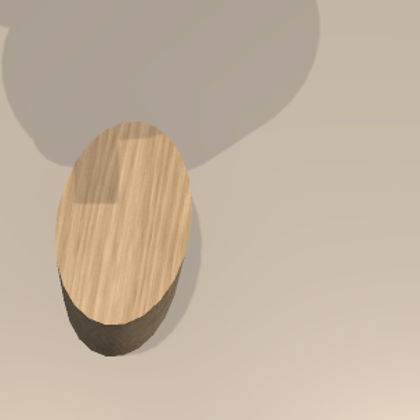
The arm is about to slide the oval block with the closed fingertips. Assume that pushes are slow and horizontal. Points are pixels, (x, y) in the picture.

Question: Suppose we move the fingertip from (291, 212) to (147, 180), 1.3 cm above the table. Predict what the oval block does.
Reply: It slides, and turns counterclockwise by about 30° (seen from above).
